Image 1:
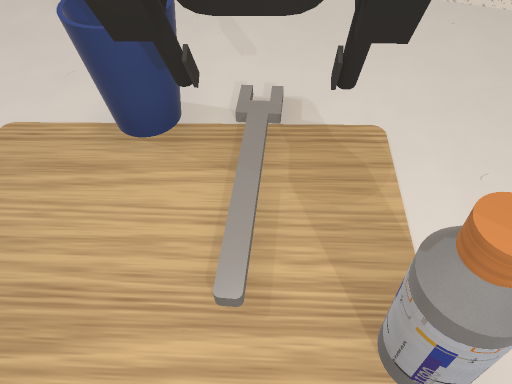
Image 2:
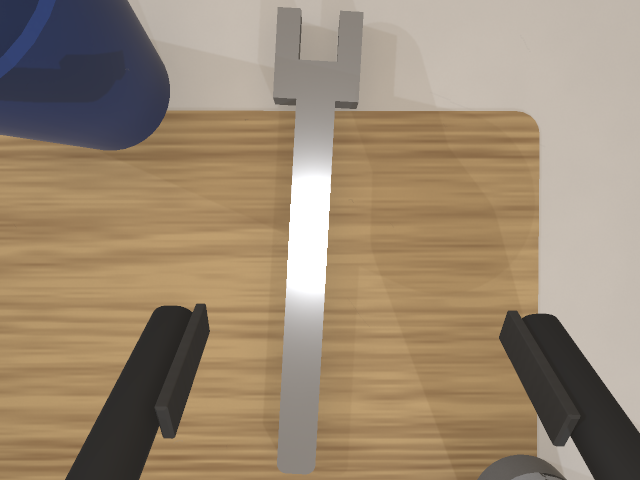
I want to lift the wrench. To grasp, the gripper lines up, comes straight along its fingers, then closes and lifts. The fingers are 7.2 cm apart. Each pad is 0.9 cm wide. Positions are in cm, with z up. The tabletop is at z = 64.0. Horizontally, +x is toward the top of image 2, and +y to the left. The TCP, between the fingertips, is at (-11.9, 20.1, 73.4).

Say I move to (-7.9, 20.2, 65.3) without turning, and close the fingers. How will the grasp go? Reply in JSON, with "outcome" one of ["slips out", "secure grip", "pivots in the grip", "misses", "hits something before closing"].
{"outcome": "misses"}

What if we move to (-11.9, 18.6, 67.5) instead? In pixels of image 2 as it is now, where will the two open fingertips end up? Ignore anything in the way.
(288, 286) and (474, 290)

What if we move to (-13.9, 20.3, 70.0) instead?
(228, 357) and (448, 361)
